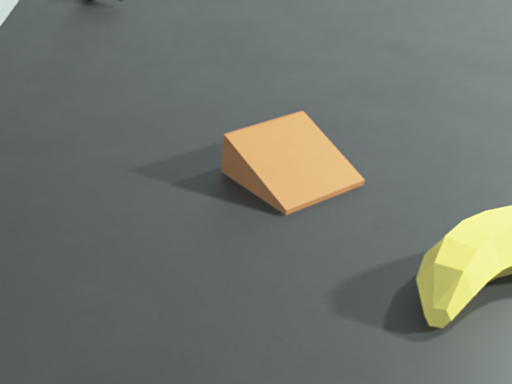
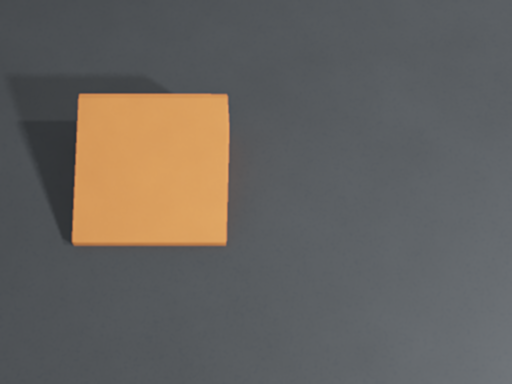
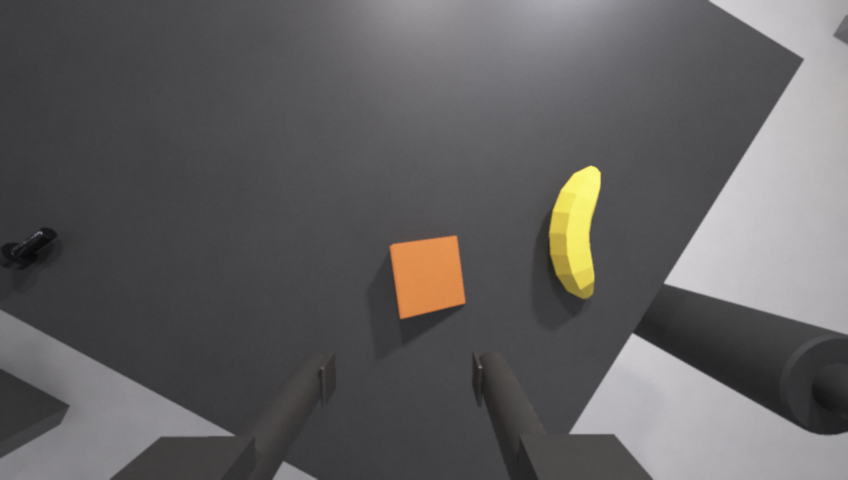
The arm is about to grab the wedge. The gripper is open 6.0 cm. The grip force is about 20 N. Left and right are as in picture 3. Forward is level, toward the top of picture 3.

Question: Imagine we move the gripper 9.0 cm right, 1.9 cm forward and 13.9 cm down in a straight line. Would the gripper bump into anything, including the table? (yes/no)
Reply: yes
